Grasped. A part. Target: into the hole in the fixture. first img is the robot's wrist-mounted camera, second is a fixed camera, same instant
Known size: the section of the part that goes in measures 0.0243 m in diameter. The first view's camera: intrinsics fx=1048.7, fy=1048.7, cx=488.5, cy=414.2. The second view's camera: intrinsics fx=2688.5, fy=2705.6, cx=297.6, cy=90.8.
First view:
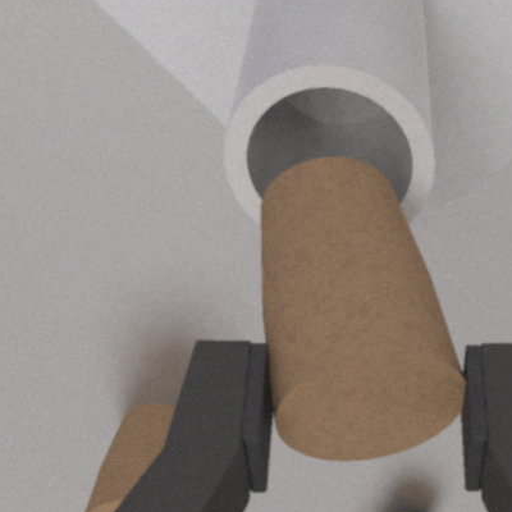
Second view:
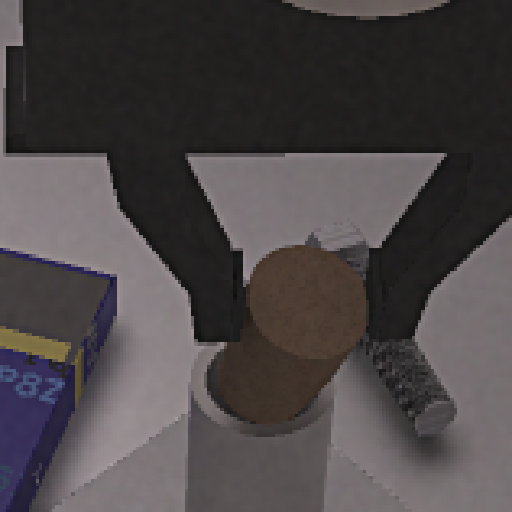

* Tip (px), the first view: x=328, y=206
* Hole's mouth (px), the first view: x=330, y=165
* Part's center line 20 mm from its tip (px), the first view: x=351, y=310
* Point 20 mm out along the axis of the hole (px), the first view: x=325, y=239
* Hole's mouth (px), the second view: x=262, y=380
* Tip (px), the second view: x=263, y=382
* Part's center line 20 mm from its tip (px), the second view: x=287, y=339
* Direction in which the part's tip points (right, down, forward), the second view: [-0.26, 0.53, 0.81]
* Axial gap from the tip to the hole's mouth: 4.5 mm
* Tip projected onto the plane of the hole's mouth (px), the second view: x=262, y=396
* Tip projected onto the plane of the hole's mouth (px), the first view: x=329, y=190
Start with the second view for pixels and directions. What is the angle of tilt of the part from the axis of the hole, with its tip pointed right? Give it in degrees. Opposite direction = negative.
-12
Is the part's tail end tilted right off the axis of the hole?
Yes
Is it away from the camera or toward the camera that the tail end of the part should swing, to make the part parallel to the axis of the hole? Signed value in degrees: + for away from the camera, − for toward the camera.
14
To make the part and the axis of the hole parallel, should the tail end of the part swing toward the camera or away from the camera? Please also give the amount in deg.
Away, 14°
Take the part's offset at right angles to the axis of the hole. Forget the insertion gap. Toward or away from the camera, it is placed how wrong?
Too much toward the camera
